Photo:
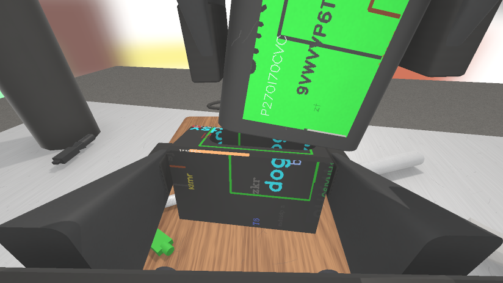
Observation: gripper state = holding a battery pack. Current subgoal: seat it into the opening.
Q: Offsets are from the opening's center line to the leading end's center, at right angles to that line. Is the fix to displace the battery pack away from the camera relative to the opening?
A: Yes

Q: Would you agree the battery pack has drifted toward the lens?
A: Yes

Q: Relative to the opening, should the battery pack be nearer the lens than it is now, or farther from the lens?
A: Farther

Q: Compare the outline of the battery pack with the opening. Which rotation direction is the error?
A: Counterclockwise

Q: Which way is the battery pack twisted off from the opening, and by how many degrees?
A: Counterclockwise, 6°

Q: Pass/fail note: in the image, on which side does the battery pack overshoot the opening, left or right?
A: Right

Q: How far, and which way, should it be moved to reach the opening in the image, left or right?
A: 10.5 mm left

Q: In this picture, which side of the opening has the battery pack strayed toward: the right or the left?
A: It has strayed toward the right.

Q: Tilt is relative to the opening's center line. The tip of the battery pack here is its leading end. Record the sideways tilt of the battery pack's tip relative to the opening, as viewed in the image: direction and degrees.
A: Left, 9°

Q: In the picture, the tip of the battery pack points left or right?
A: left

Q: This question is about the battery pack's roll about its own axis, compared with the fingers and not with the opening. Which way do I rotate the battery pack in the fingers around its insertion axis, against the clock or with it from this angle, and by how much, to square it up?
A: With the clock, 6°

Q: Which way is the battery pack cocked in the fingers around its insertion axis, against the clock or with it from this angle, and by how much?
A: Against the clock, 6°

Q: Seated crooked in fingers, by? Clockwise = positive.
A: -6°
